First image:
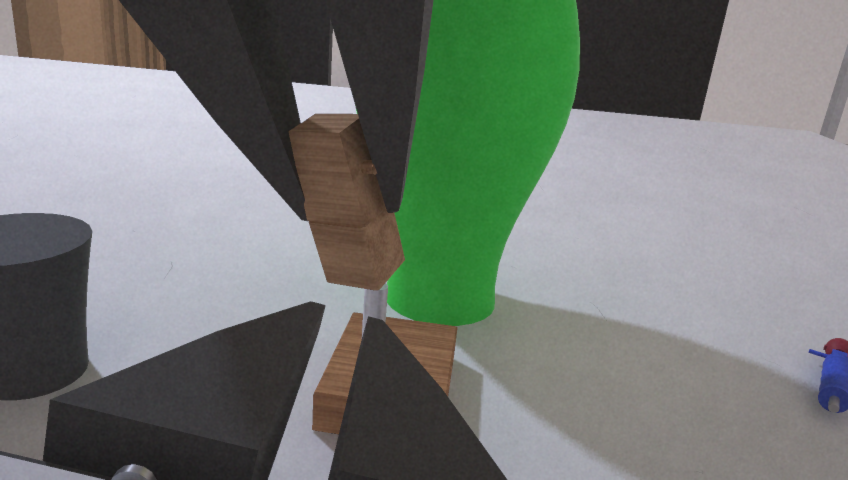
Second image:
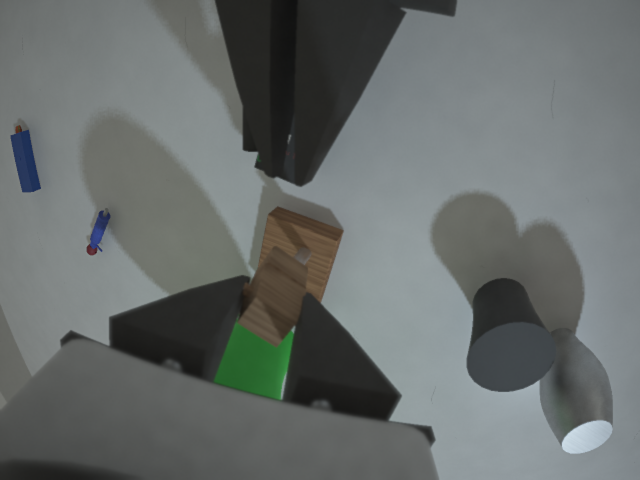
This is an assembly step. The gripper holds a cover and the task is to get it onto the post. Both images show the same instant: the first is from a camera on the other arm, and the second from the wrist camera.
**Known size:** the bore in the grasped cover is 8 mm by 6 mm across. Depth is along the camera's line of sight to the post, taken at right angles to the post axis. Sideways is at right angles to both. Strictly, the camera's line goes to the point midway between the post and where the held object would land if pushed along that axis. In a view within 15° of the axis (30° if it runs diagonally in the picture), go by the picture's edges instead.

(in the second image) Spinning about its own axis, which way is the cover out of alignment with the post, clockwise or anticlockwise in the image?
It's out clockwise.

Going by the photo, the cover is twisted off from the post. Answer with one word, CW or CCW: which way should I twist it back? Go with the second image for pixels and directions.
CCW

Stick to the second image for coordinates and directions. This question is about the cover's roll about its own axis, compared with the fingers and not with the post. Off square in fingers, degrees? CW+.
+21°

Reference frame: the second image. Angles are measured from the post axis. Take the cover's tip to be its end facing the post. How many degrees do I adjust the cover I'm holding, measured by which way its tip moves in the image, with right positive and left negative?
9°

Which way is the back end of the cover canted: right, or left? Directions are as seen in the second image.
It's canted right.

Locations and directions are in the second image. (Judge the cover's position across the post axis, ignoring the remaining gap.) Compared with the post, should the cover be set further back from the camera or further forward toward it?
Further back

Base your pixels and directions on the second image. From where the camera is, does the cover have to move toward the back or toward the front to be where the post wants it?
back

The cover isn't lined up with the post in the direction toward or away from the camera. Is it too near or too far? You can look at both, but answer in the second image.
Too near

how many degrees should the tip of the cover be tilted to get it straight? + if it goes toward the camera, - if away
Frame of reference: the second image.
+15°

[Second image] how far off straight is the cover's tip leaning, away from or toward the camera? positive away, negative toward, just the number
+15°
